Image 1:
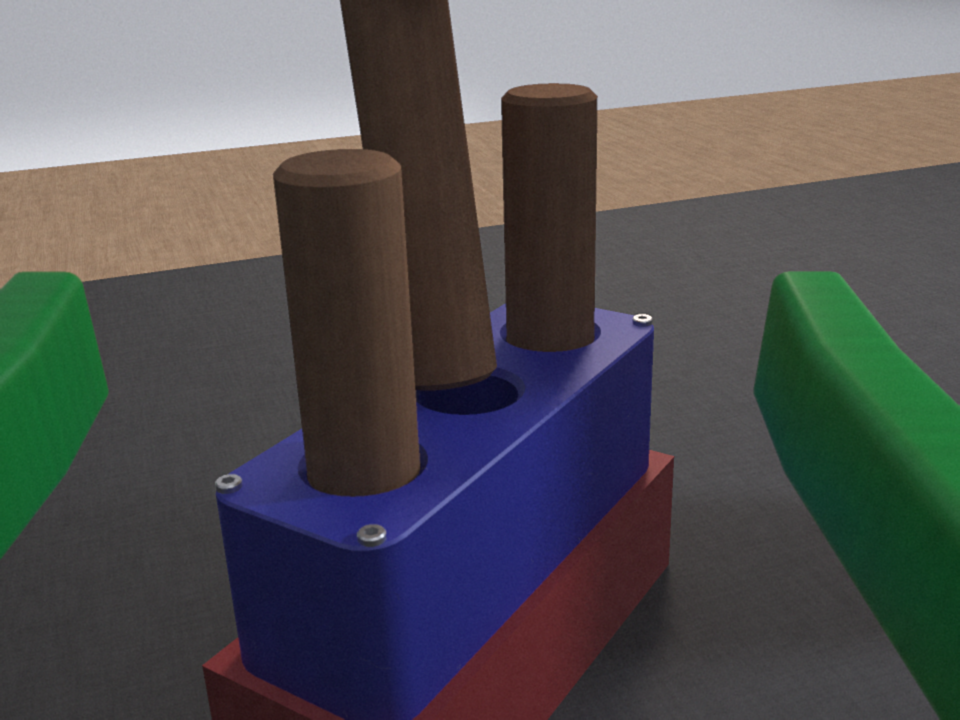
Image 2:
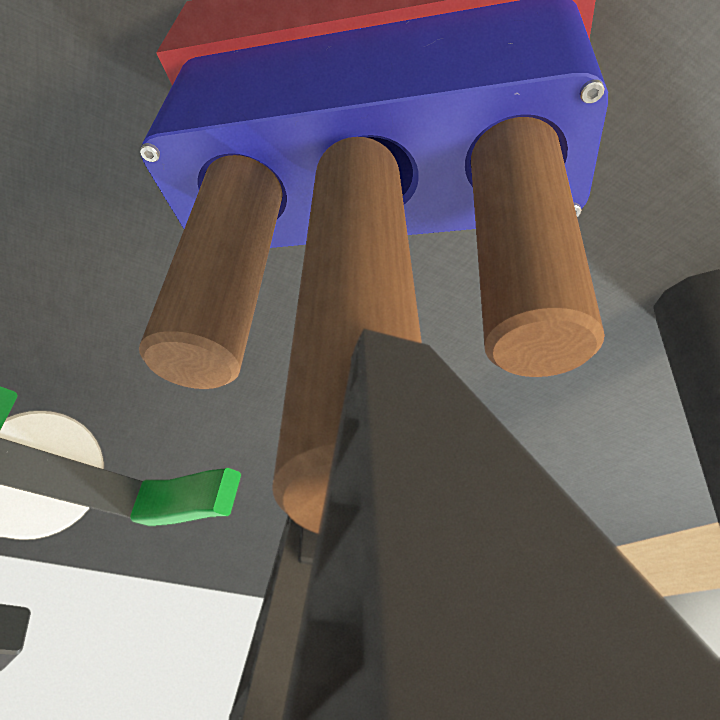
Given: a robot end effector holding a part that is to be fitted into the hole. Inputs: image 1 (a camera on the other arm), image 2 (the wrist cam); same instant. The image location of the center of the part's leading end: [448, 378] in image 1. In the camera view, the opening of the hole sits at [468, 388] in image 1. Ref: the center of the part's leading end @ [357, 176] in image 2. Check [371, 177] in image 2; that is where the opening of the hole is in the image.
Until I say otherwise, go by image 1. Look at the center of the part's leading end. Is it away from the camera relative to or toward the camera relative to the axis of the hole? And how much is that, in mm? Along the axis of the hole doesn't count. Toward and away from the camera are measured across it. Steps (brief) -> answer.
Image 1: leading end at [448, 378], hole at [468, 388]
Image 2: leading end at [357, 176], hole at [371, 177]
Let g be the gap along the axis, d the offset away from image 1's camera, and s the offset to the right in image 1
s ≈ -5.5 mm
In image 1 it looks 3.1 mm out along the axis: 0.9 g + 0.44 d = 3.1
In image 2 it looks 0.1 mm out along the axis: 0.6 g - 0.61 d + 0.52 s = 0.1
Solving: g = 3.9 mm, d = -1.0 mm
So: toward, 1.0 mm
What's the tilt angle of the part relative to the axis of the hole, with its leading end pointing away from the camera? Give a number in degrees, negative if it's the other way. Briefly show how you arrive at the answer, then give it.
If it were straight, the part would be seen about 65° from end-on
It's seen about 77° from end-on
Its tail end leans 77 - 65 = 12° away from the camera, so its leading end points toward the camera
So: -12
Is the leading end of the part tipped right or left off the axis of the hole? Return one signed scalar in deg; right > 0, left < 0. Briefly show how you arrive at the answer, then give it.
Leading end at [448, 378]
50 mm back along its center line: [423, 202]
If it were straight, that would be at [440, 207]
The difference has a component of 17.3 px left
At about 3.72 px/mm, that's 17.3 / 3.72 = 4.7 mm
Its tail end leans asin(4.7 / 50) = 5° that way, so its leading end points right
So: 5
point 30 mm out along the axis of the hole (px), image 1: [464, 290]
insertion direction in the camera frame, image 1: [0.03, 0.91, 0.40]
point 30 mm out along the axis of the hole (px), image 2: [365, 237]
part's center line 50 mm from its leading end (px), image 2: [357, 258]
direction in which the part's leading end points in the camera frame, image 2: [0.00, -0.69, 0.73]
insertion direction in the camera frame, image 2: [0.08, -0.82, 0.56]
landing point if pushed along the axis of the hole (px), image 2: [358, 169]
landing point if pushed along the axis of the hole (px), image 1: [449, 391]
